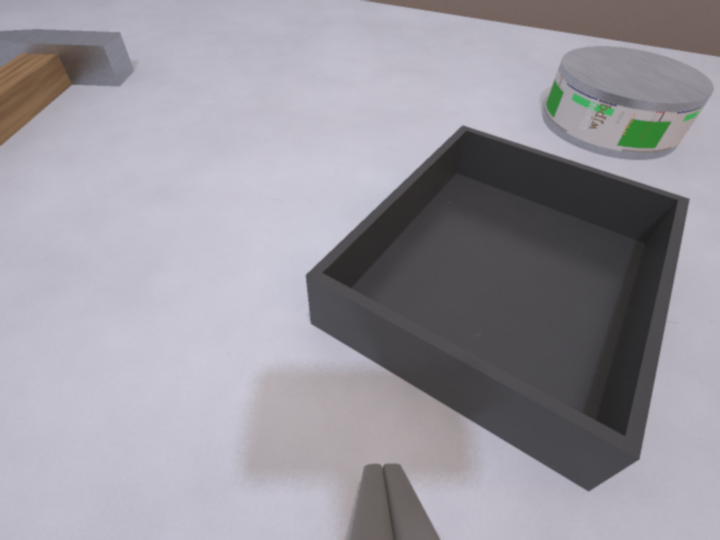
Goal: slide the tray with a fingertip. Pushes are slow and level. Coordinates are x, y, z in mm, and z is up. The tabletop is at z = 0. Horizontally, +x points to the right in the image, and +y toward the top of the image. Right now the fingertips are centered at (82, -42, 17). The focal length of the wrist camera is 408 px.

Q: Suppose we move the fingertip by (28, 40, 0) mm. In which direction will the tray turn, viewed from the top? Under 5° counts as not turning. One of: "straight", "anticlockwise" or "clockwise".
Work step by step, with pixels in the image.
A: The push goes from (382, 472) to (461, 343).
In the image, it goes mostly up.
The center of mass is at (504, 267). Projected to the push's height, it's at (510, 254).
The push's line passes through the center of mass.
Pushing up, through the center of mass, slides it with almost no turn.
Answer: straight
